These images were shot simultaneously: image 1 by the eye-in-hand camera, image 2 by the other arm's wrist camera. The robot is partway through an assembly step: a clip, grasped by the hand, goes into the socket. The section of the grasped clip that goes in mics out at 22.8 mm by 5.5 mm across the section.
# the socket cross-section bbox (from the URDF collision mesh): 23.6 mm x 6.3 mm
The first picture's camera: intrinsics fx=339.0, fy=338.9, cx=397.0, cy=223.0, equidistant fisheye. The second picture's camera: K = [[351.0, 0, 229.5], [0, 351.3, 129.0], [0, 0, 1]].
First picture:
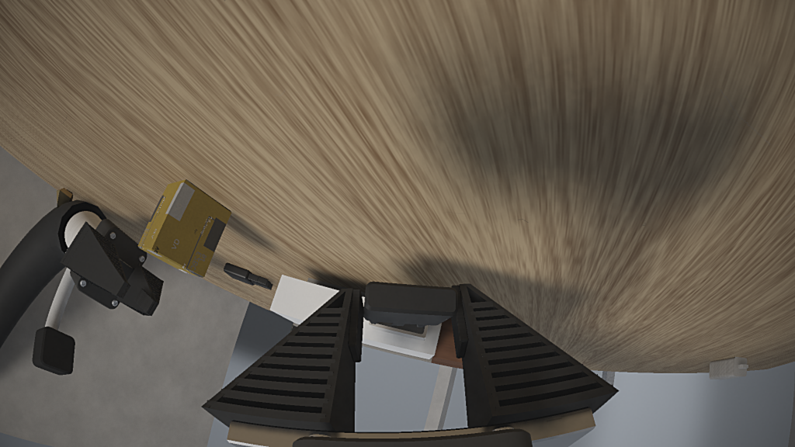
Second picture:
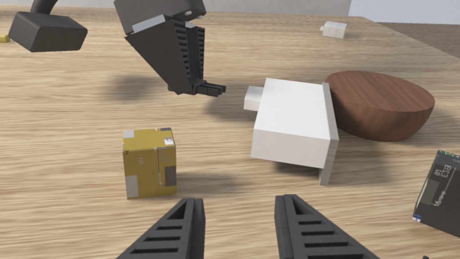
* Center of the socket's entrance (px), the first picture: [399, 322]
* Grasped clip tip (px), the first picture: [397, 319]
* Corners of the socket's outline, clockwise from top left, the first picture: [375, 309], [426, 321], [423, 334], [372, 322]
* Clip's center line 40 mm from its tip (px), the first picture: [412, 298]
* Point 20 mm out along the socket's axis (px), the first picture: [397, 314]
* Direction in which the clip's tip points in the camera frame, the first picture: [-0.11, 0.41, 0.90]
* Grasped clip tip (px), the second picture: [221, 91]
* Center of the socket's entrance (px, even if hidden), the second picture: [246, 97]
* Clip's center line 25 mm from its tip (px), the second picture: [192, 86]
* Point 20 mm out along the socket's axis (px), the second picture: [221, 93]
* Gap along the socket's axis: 19.4 mm
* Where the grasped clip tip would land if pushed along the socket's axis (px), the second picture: [246, 94]
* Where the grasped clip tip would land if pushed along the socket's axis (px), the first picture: [398, 326]

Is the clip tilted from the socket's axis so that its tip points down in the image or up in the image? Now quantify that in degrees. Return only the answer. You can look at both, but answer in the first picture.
Up, 1°

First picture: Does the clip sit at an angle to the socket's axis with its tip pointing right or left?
Left

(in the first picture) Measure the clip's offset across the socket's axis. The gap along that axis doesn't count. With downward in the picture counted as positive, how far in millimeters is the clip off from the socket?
+1.8 mm

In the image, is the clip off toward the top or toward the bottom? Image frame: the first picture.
Bottom

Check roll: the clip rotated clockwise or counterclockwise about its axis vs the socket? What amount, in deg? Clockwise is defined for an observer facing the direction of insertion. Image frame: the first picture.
Counterclockwise, 11°

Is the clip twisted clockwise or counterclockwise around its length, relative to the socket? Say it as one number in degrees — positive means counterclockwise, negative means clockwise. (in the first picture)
+11

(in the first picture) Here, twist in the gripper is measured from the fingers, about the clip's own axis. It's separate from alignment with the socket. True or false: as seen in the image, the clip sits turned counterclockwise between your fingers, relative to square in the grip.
False

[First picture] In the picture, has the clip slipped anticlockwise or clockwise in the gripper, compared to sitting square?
clockwise

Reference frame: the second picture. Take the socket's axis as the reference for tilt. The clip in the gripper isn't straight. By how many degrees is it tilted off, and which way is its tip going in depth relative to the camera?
8°, tip toward the camera

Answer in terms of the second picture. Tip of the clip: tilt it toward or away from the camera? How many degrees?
Away, 8°
